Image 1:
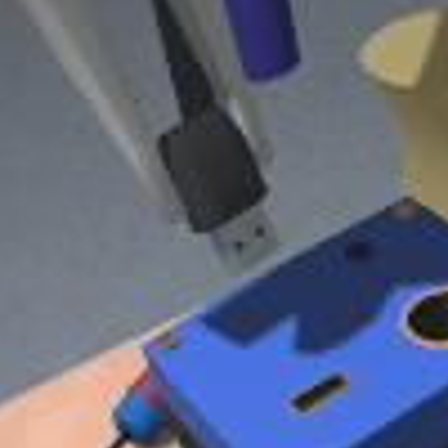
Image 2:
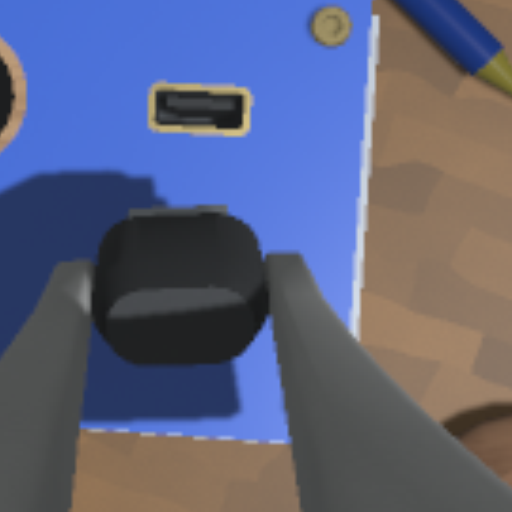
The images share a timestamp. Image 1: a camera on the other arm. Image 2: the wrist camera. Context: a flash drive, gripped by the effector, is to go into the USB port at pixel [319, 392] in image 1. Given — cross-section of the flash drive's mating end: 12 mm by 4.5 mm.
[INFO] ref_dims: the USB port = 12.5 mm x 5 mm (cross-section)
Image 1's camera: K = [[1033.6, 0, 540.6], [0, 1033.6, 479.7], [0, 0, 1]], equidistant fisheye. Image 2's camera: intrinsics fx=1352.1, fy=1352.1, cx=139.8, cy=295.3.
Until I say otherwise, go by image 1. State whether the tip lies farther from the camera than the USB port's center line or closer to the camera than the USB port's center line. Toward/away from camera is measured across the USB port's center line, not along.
Farther

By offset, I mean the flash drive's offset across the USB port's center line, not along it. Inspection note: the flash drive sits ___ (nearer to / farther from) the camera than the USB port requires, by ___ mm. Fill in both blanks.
Farther from, 16 mm

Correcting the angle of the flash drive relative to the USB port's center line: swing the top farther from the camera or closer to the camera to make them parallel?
Closer

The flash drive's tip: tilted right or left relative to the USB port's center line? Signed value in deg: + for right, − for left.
11

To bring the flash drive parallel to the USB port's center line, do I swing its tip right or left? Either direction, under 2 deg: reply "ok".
Left
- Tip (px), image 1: [255, 260]
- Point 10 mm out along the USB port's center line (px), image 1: [311, 359]
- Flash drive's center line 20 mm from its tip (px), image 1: [215, 179]
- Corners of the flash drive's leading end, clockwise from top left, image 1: [229, 275], [272, 245], [282, 246], [238, 276]
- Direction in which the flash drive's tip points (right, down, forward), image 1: [0.31, 0.75, 0.58]
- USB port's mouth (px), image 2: [199, 109]
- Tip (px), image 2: [178, 223]
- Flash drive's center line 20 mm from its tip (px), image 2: [179, 280]
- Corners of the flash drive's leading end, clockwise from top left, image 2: [128, 207], [227, 203], [228, 239], [130, 243]
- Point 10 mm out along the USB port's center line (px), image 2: [197, 99]
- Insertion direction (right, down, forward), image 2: [0.07, -0.01, 1.00]
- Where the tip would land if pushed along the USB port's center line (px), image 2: [186, 232]
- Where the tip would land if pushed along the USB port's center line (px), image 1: [281, 352]
